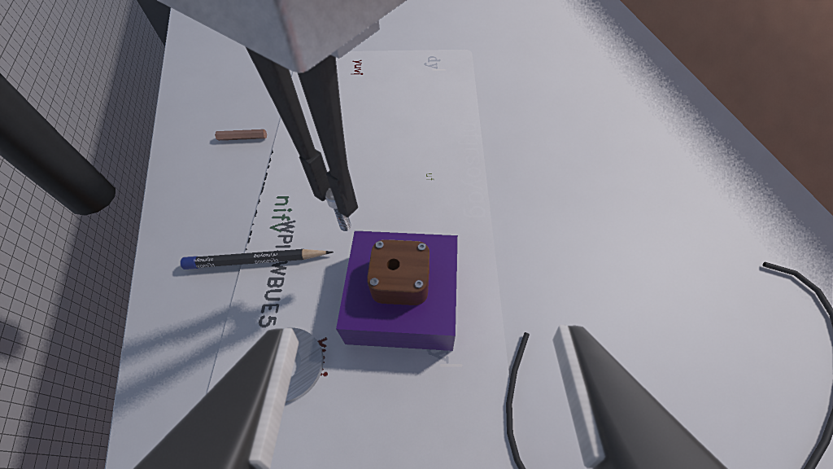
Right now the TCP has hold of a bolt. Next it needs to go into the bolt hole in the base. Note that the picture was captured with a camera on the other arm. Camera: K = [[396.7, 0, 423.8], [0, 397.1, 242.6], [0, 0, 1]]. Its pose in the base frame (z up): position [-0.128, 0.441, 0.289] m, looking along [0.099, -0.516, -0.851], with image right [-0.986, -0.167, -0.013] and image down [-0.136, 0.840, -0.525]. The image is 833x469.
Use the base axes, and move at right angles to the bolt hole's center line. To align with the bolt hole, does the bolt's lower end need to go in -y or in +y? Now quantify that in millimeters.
20.3 mm +y

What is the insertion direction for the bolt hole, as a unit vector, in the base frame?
[0.00, 0.00, -1.00]

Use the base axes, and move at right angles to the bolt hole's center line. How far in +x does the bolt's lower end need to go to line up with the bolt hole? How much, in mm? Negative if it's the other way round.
-37.5

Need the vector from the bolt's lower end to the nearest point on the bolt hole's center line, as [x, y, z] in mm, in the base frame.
[-37.5, 20.3, 0.0]

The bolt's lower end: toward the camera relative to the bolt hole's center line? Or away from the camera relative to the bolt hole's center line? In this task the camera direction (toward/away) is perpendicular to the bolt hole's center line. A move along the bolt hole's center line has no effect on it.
Away

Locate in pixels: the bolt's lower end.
x=345, y=226

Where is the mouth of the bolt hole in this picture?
x=393, y=264

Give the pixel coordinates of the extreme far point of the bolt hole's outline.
x=391, y=258

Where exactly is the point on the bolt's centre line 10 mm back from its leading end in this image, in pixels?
x=343, y=218

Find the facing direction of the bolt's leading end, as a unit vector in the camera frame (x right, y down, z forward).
[0.01, 0.52, 0.85]

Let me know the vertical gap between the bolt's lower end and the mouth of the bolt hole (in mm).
6.2

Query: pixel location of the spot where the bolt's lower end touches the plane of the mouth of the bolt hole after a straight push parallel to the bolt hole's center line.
x=347, y=231
